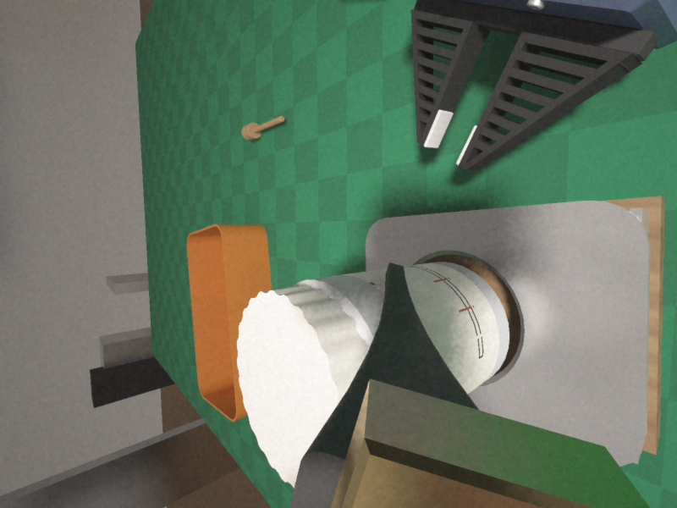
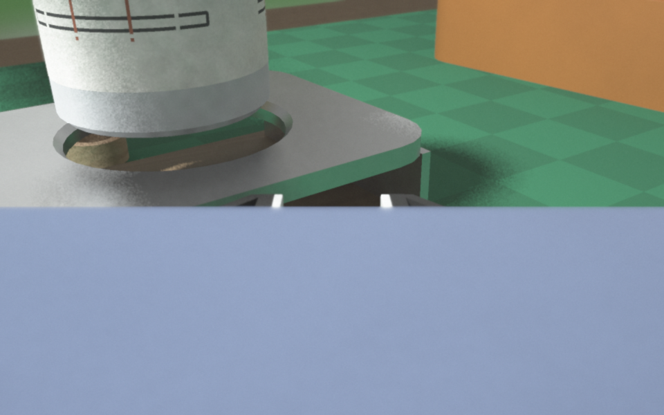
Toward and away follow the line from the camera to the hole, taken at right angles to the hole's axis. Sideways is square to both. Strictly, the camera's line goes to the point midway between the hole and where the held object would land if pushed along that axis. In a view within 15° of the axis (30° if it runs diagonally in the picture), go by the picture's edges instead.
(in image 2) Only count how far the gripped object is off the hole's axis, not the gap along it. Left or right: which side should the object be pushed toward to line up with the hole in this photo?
right
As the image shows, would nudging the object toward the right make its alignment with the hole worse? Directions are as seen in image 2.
No
